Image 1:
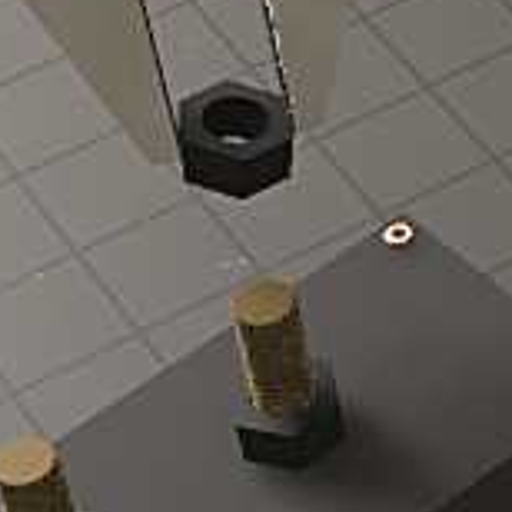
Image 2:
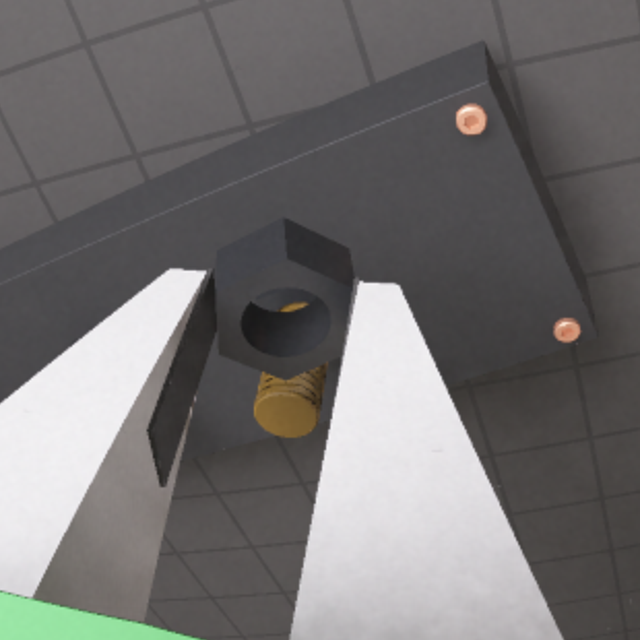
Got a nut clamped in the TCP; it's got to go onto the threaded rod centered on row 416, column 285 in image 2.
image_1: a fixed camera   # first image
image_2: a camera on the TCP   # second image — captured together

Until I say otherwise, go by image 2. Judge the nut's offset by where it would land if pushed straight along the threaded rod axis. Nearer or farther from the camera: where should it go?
farther
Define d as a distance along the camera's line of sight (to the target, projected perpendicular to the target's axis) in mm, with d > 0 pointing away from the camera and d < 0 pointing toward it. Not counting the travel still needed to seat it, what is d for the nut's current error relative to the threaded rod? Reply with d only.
-33.0
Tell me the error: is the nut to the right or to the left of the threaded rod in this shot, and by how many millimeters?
To the left, 5.2 millimeters
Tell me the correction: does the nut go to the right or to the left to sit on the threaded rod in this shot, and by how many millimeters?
To the right, 5.2 millimeters
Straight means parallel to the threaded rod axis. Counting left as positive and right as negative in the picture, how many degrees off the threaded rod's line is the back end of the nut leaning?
-11°
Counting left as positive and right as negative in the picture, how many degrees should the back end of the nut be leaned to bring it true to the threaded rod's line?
11°
